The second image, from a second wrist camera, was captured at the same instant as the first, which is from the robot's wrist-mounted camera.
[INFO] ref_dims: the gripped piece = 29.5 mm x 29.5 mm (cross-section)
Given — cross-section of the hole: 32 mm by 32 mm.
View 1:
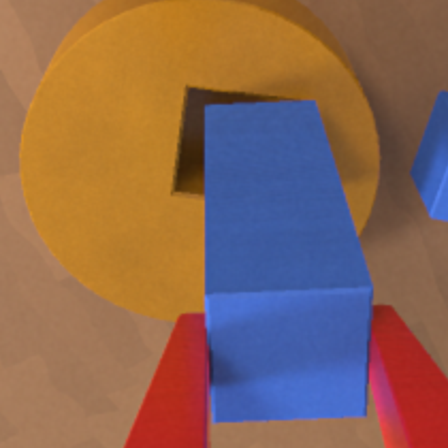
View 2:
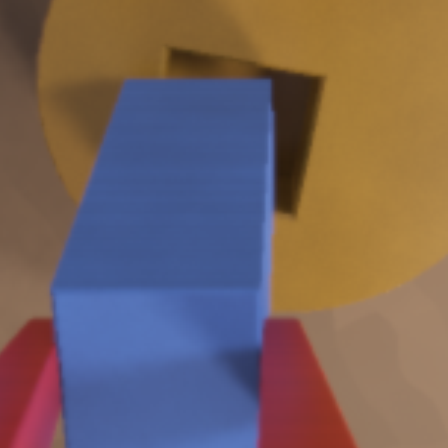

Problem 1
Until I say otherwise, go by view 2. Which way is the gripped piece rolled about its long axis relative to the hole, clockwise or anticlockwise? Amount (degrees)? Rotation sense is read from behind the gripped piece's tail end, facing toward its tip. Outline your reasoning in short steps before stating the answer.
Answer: Across its tip, its midline runs from x=133, y=145 to x=268, y=145
Matched to the hole, that would run from x=134, y=133 to x=267, y=157
So it's rolled about 11° anticlockwise
=> Anticlockwise, 11 deg
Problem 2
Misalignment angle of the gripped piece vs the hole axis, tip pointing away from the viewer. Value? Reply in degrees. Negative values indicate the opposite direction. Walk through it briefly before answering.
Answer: If it were straight, the gripped piece would be seen about 22° from end-on
It's seen about 22° from end-on
Its tail end leans 22 - 22 = 0°
=> 0
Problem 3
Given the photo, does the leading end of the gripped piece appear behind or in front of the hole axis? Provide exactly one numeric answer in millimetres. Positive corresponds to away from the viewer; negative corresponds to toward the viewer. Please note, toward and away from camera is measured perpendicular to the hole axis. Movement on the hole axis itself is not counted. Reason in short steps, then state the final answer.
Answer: View 2: tip at x=201, y=145, hole at x=231, y=136
View 1: tip at x=260, y=152, hole at x=238, y=149
Let g be the gap along the axis, d the offset away from view 2's camera, and s the offset to the right in view 2
s ≈ -5.9 mm
In view 2 it looks 2.7 mm out along the axis: 0.36 g + 0.93 d + 0.03 s = 2.7
In view 1 it looks 1.2 mm out along the axis: 0.41 g - 0.89 d - 0.19 s = 1.2
Solving: g = 3.8 mm, d = 1.6 mm
=> 1.6
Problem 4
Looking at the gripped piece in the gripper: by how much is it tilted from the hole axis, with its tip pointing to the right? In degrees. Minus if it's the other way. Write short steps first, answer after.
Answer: Tip at x=201, y=145
50 mm back along its center line: x=182, y=251
If it were straight, that would be at x=182, y=251
The difference has a component of 0.0 px to the right
At about 5.79 px/mm, that's 0.0 / 5.79 = 0.0 mm
Its tail end leans asin(0.0 / 50) = 0° that way
=> 0
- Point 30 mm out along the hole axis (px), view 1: x=242, y=198
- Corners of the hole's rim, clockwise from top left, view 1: x=188, y=88, x=305, y=103, x=284, y=206, x=174, y=193
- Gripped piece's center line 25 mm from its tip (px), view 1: x=266, y=193
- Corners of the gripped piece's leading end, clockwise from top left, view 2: x=129, y=81, x=268, y=81, x=269, y=206, x=137, y=206
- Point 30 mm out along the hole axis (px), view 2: x=224, y=193
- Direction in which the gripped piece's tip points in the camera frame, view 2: [0.00, -0.45, 0.89]
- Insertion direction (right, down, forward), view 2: [0.00, -0.45, 0.89]
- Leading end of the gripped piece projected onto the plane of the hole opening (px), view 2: x=202, y=138
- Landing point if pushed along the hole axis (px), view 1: x=260, y=146
